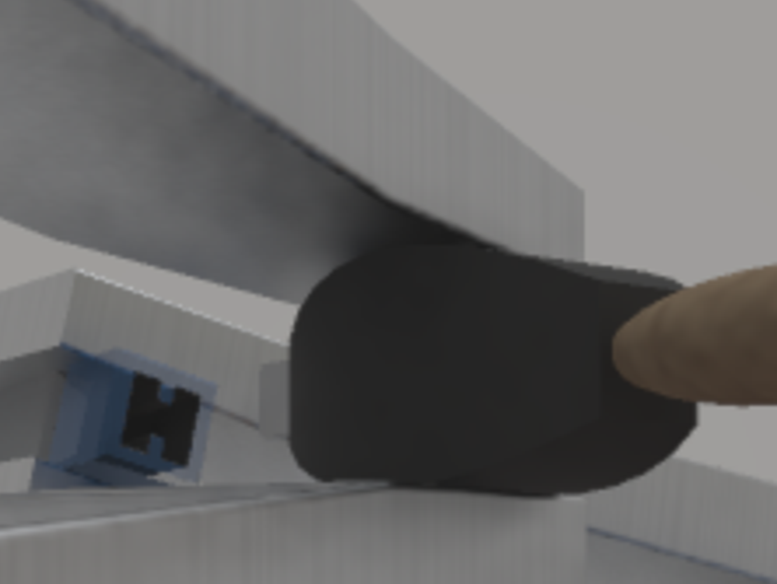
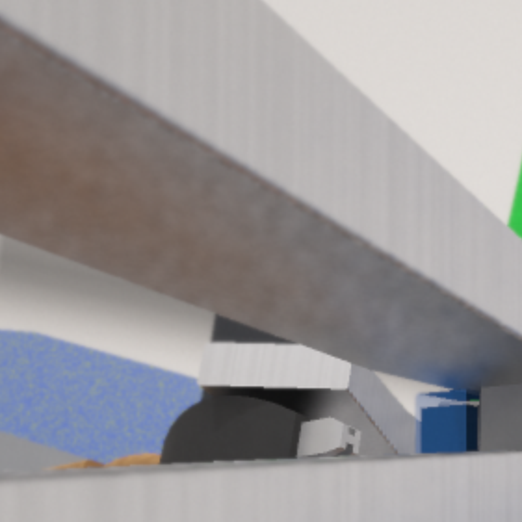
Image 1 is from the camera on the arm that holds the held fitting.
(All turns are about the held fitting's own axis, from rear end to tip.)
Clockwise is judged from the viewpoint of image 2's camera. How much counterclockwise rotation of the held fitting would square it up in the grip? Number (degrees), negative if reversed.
0
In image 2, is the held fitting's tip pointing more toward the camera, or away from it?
Toward
